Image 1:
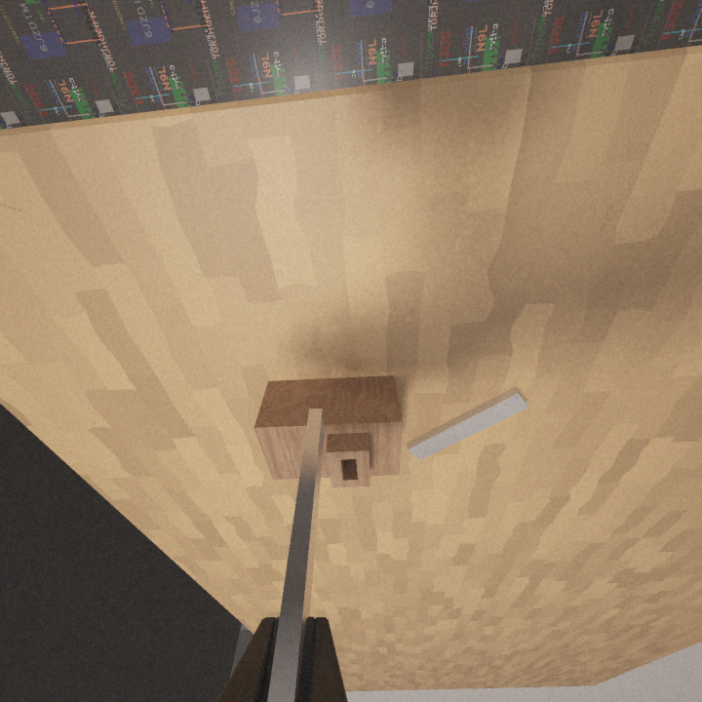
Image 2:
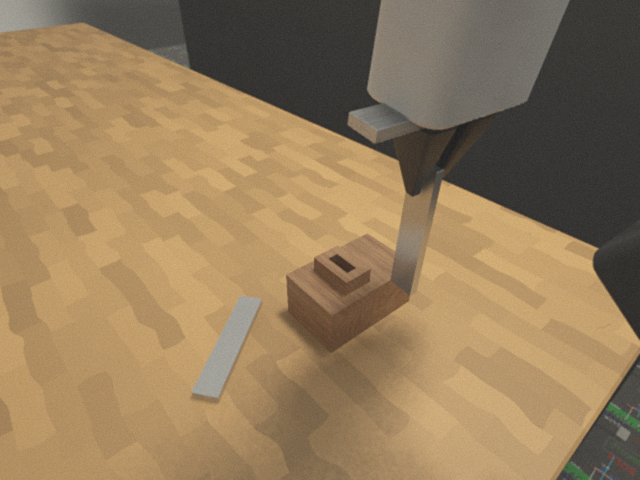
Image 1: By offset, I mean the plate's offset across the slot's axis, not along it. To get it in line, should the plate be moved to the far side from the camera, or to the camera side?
To the far side from the camera, 40.2 mm.
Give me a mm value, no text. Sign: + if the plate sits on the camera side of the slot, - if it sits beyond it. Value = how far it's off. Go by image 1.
40.2
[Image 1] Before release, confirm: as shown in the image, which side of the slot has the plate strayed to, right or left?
Left
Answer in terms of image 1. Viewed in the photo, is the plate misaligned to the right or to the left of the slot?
Left
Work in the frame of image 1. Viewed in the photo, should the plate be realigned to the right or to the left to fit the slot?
Right
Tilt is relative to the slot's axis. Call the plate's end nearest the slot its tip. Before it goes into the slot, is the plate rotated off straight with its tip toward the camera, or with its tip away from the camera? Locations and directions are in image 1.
It's rotated with its tip away from the camera.
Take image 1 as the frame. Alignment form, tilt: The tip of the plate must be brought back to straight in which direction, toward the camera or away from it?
The tip must be brought back 2° toward the camera.
